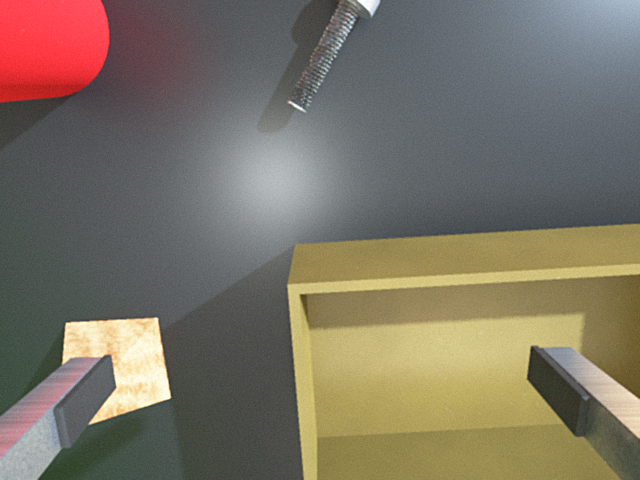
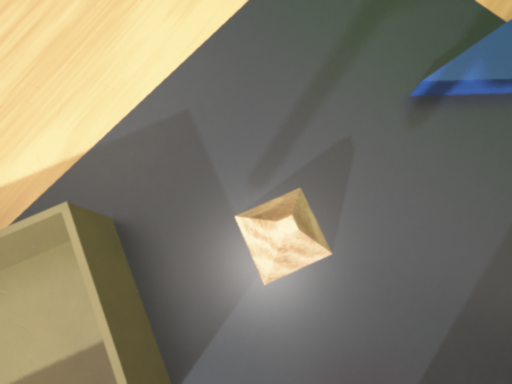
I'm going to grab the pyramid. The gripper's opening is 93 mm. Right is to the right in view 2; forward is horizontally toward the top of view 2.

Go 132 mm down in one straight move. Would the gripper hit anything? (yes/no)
yes
